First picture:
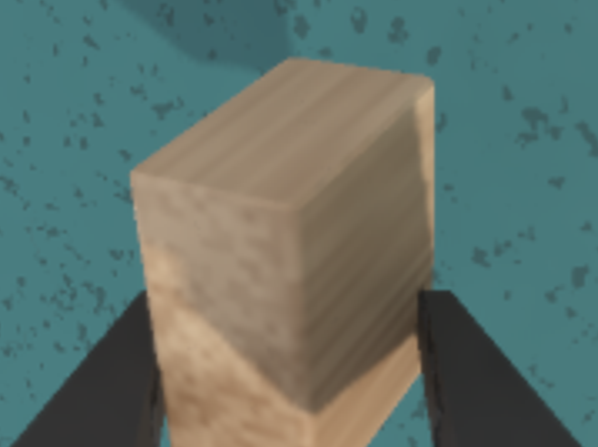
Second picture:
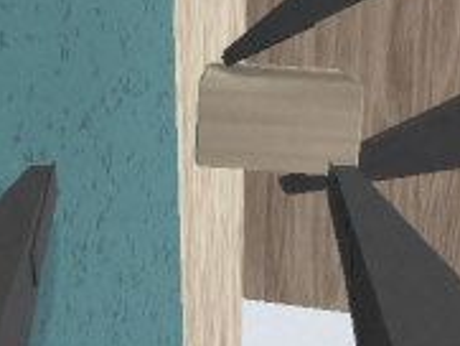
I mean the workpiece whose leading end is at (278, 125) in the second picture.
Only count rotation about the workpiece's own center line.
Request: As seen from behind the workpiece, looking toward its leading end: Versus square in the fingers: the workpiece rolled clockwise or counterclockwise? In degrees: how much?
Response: counterclockwise, 29°
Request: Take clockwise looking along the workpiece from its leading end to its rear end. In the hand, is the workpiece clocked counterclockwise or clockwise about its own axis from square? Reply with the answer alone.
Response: clockwise
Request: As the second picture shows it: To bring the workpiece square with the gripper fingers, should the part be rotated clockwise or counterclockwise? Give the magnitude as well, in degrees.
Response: counterclockwise, 29°
